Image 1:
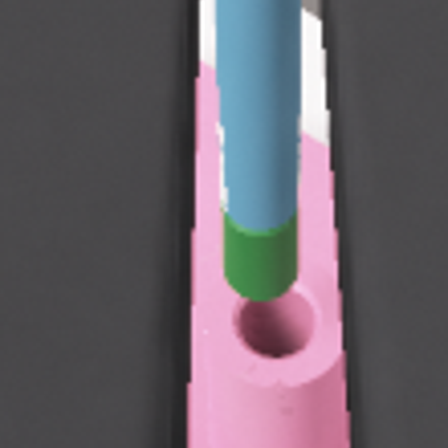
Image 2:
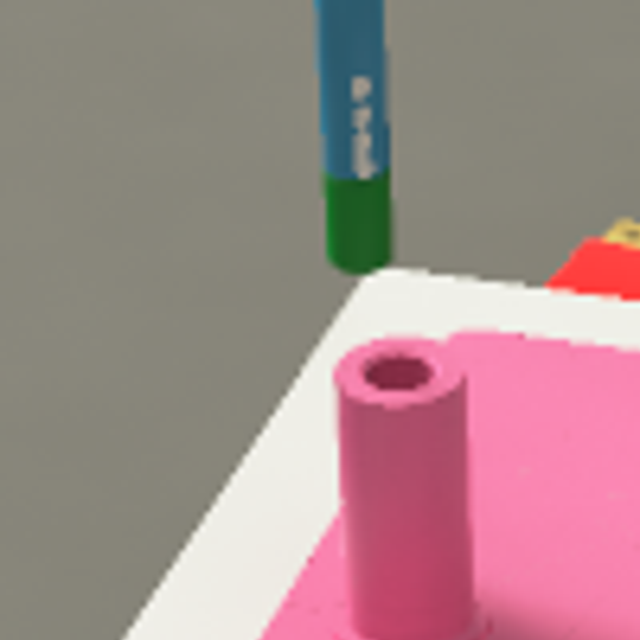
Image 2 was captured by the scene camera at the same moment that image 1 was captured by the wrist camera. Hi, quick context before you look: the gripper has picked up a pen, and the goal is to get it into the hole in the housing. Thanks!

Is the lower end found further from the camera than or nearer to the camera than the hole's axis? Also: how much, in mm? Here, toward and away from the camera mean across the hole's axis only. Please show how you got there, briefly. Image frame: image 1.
Image 1: lower end at (261, 272), hole at (277, 318)
Image 2: lower end at (361, 264), hole at (399, 370)
Let g be the gap along the axis, d the offset away from image 1's camera, and s the offset to the right in image 1
s ≈ -1.4 mm
In image 1 it looks 4.0 mm out along the axis: 0.51 g + 0.86 d + 0.01 s = 4.0
In image 2 it looks 11.5 mm out along the axis: 0.85 g + 0.18 d - 0.5 s = 11.5
Solving: g = 13.4 mm, d = -3.3 mm
So: nearer, 3.3 mm
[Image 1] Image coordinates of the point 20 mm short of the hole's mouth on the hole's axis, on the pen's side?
(275, 200)
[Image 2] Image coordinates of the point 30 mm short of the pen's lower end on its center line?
(349, 15)
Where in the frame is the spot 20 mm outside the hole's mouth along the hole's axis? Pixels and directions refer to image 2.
(392, 210)
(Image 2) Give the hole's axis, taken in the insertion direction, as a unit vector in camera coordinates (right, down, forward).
[-0.01, 0.88, 0.48]
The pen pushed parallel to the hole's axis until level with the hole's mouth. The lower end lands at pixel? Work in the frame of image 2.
(367, 370)
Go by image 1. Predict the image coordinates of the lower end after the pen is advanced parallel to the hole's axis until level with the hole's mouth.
(263, 349)
